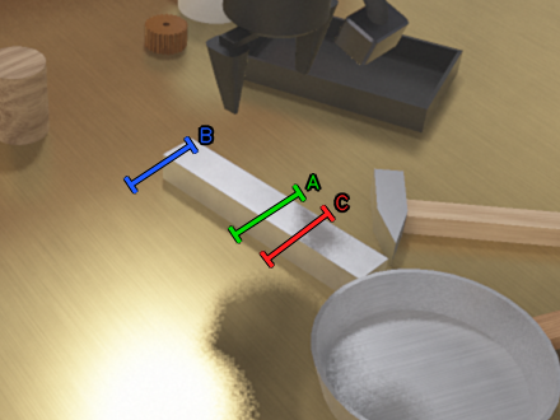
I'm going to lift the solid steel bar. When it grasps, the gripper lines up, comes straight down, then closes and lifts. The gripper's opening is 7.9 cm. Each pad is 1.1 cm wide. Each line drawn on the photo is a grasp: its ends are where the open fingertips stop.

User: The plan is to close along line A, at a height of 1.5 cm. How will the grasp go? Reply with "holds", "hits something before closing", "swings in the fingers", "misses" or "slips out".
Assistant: holds
